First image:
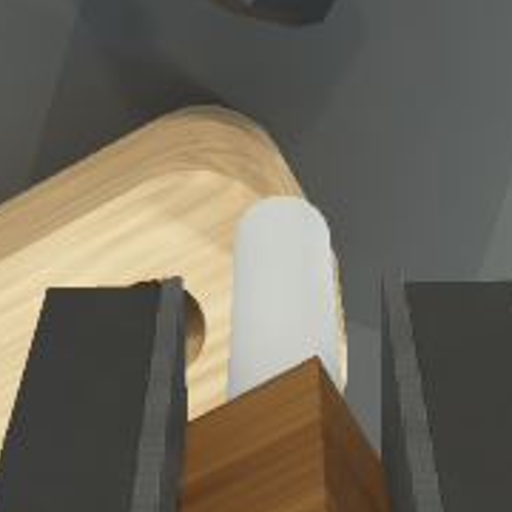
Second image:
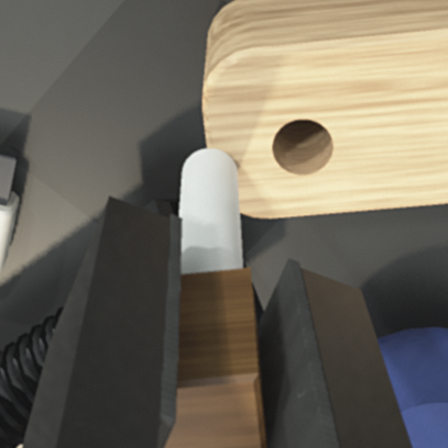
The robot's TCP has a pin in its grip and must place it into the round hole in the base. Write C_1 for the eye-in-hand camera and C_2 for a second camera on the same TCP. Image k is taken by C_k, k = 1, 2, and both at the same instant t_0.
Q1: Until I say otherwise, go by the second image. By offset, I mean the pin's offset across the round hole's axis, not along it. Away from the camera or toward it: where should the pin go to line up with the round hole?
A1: Toward it

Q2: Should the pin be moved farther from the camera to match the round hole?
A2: No

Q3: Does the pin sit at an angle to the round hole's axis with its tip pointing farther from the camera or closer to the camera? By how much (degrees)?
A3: farther, 3 degrees

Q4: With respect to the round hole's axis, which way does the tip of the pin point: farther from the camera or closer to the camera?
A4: farther

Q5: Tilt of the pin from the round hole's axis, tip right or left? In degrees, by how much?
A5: left, 1 degree
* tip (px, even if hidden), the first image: (282, 238)
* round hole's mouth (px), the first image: (154, 329)
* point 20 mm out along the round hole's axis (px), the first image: (138, 413)
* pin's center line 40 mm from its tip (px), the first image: (285, 444)
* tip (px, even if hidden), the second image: (209, 172)
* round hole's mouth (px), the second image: (302, 147)
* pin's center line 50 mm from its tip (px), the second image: (208, 353)
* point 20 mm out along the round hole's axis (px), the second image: (310, 209)
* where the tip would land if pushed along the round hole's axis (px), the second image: (210, 168)
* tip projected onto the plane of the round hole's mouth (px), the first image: (282, 233)

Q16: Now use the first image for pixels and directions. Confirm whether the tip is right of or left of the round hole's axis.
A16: right

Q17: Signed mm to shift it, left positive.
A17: 9.8 mm
